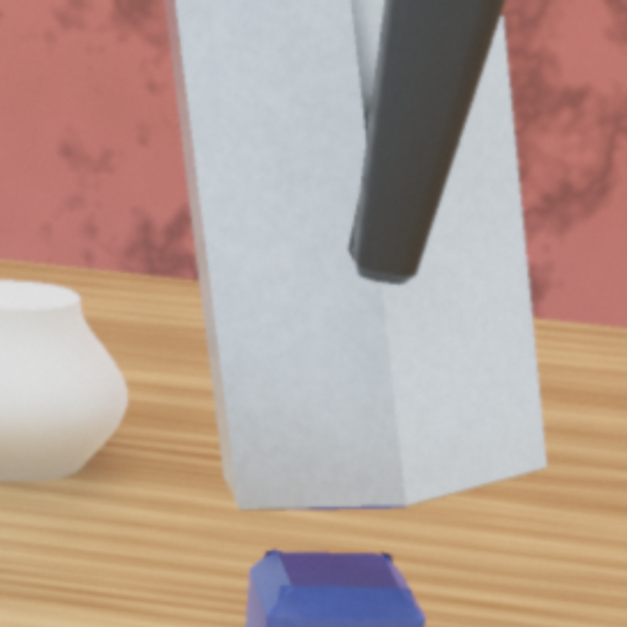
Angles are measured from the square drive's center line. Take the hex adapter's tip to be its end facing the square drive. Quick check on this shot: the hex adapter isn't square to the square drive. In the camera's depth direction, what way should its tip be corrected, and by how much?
Away from the camera, 5°
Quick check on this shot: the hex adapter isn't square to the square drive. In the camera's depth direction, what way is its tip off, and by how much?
Toward the camera, 5°
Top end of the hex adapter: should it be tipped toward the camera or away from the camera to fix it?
toward
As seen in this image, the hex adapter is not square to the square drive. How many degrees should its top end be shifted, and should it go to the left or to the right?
11 degrees, to the right
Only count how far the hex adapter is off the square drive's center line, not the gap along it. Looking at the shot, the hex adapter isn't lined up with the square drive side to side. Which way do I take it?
Left
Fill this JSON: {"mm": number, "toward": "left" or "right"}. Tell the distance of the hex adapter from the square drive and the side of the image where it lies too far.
{"mm": 2.8, "toward": "right"}
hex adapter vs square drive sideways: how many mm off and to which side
2.8 mm, right
